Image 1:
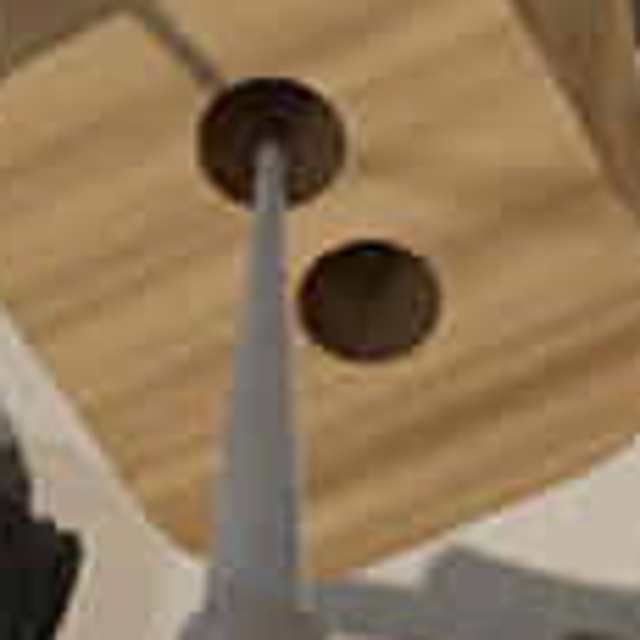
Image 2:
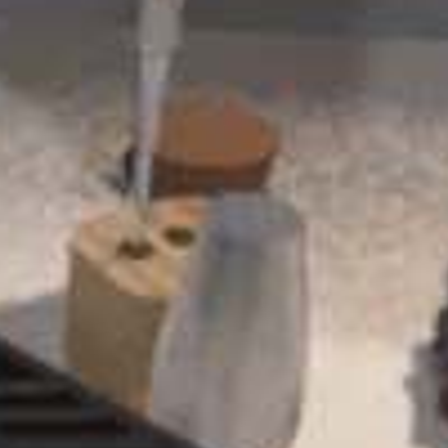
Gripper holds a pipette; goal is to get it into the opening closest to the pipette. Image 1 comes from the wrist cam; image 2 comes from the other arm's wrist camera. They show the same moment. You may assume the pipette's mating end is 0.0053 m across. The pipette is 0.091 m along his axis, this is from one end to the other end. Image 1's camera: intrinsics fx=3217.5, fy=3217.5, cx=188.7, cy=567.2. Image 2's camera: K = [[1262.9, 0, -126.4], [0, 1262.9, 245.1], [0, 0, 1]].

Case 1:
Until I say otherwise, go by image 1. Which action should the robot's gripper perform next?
It's lined up and straight, so guide it straight in.
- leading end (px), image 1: (270,150)
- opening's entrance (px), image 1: (270,144)
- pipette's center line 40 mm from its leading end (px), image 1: (256,553)
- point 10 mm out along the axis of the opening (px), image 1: (267,231)
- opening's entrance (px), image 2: (135,249)
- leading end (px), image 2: (136,246)
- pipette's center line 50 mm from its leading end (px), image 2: (157,36)
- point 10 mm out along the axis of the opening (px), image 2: (139,210)
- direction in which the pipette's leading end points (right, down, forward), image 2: [0.02, 0.85, 0.52]
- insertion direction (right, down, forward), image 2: [0.02, 0.85, 0.52]
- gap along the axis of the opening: 0.7 mm
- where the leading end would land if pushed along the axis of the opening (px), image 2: (135,249)
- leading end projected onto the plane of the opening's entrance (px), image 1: (270,144)
